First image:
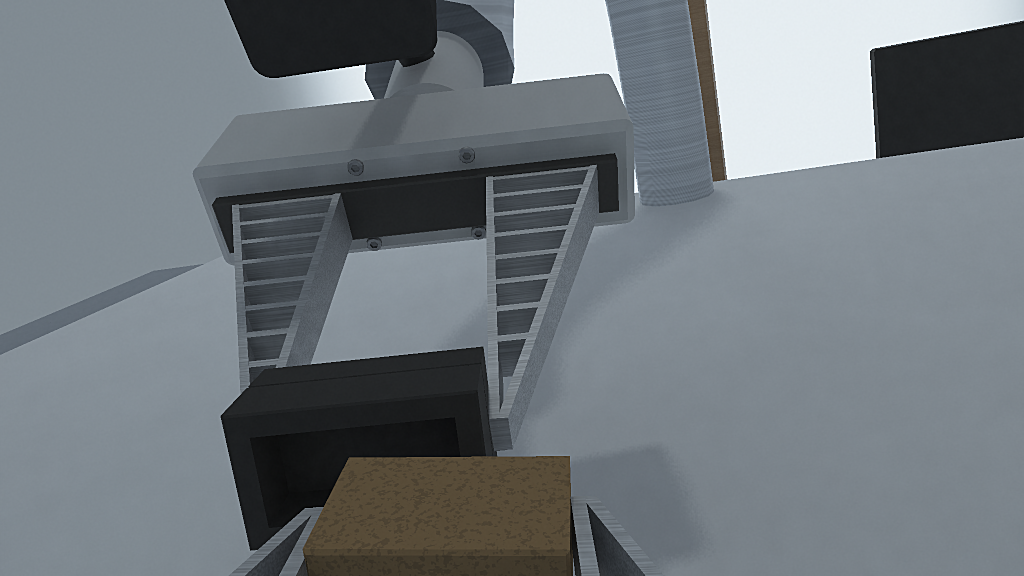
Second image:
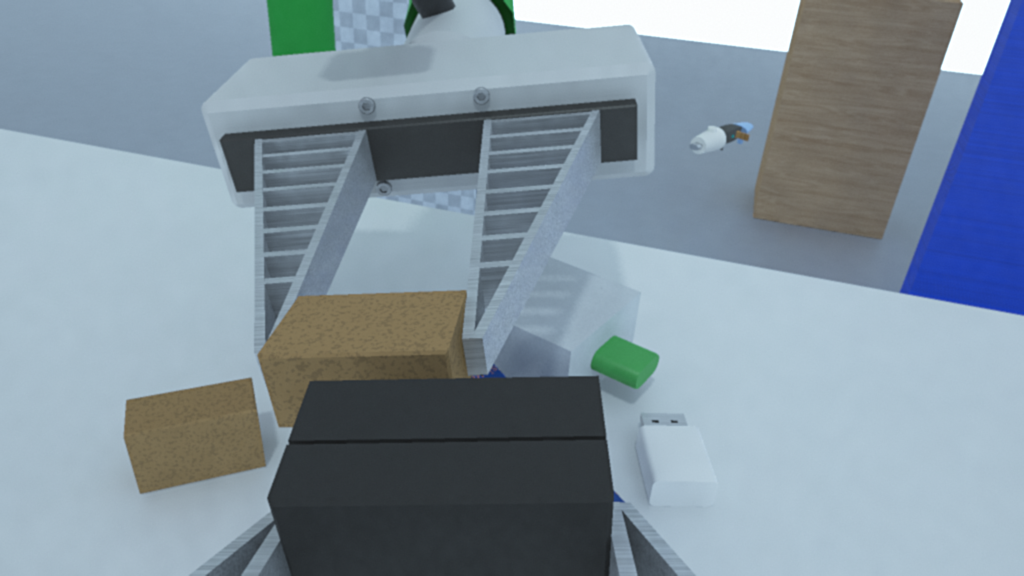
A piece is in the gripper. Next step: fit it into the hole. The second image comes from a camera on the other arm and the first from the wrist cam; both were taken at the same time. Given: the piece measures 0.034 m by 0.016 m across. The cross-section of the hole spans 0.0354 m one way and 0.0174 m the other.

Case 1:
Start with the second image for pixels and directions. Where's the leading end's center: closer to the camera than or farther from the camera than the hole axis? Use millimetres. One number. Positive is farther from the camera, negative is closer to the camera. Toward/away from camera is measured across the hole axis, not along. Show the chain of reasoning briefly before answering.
The second image: leading end at (358, 392), hole at (459, 438)
The first image: leading end at (462, 499), hole at (359, 473)
Let g be the gap along the axis, d the offset away from the second image's camera, and s the offset to the right in the second image
s ≈ -18.1 mm
In the second image it looks 6.4 mm out along the axis: 0.71 g - 0.7 d - 0.07 s = 6.4
In the first image it looks -2.0 mm out along the axis: 0.5 g + 0.62 d + 0.6 s = -2.0
Solving: g = 11.9 mm, d = 4.7 mm
=> 4.7

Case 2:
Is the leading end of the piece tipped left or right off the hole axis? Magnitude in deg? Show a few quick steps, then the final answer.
Leading end at (358, 392)
20 mm back along its center line: (386, 332)
If it were straight, that would be at (377, 325)
The difference has a component of 9.6 px right
At about 5.08 px/mm, that's 9.6 / 5.08 = 1.9 mm
Its tail end leans asin(1.9 / 20) = 5° that way, so its leading end points left
=> 5 degrees left

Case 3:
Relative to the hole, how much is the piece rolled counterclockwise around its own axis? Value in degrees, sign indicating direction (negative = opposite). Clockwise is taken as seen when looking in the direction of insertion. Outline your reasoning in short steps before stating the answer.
Across its leading end, its midline runs from (269, 393) to (450, 390)
Matched to the hole, that would run from (268, 389) to (451, 395)
So it's rolled about 3° clockwise
=> -3

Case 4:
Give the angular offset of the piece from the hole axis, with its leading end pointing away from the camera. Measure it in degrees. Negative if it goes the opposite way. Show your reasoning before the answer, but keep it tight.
Leading end at (358, 392)
20 mm back along its center line: (386, 332)
If it were straight, that would be at (377, 325)
The difference has a component of 5.3 px farther from the camera
At about 3.98 px/mm, that's 5.3 / 3.98 = 1.3 mm
Its tail end leans asin(1.3 / 20) = 4° that way, so its leading end points closer to the camera
=> -4

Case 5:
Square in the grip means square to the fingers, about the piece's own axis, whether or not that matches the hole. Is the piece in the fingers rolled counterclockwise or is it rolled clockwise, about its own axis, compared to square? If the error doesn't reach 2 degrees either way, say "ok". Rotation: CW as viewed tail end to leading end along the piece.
ok
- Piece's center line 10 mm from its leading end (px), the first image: (453, 541)
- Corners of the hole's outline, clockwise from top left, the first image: (249, 437), (454, 417), (467, 508), (268, 528)
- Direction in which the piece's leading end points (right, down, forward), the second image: [-0.09, 0.47, -0.88]
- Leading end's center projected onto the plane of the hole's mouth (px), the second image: (345, 440)
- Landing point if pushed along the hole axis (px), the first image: (467, 463)
